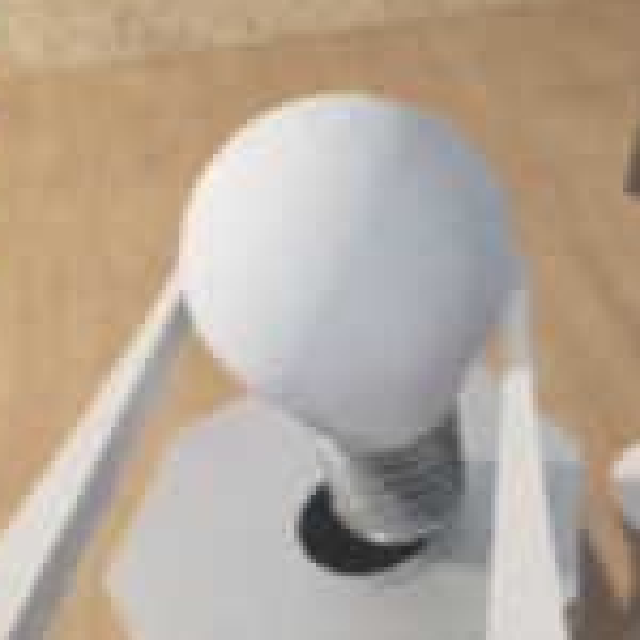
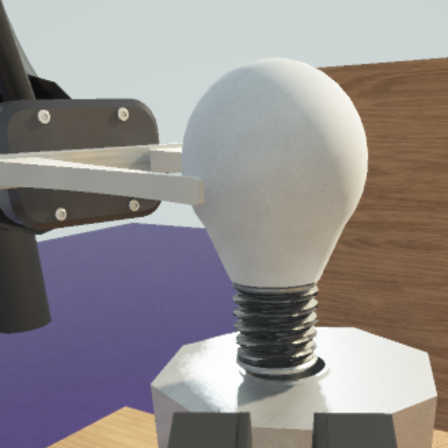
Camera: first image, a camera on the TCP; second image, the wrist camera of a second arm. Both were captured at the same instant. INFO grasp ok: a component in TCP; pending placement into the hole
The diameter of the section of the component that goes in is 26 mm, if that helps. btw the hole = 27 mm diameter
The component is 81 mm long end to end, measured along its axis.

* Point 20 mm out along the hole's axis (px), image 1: [354, 444]

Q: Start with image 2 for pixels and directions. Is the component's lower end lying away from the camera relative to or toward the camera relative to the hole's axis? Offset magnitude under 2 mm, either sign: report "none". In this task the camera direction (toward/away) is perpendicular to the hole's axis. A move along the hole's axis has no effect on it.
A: Toward

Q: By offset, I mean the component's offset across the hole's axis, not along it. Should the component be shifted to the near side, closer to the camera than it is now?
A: No
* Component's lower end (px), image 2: [275, 362]
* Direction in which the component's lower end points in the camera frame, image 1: [0.04, 0.79, 0.61]
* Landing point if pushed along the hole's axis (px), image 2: [276, 372]
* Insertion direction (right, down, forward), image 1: [0.01, 0.80, 0.60]
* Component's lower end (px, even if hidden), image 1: [401, 489]
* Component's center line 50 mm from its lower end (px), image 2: [274, 190]

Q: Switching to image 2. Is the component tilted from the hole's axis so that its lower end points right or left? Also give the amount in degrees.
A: Left, 1°
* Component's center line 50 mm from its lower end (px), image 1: [359, 289]
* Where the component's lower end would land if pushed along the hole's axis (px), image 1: [403, 500]

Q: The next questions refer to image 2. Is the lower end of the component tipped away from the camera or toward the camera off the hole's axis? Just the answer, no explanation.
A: Toward

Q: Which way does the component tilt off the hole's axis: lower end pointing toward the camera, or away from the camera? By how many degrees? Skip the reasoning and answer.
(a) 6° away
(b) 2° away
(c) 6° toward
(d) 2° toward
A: d
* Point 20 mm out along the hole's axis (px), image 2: [282, 303]
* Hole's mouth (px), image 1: [368, 516]
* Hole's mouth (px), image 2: [283, 364]

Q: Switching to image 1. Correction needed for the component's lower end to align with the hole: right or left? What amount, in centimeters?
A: Left, 0.69 cm

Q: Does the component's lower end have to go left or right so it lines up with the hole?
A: Left
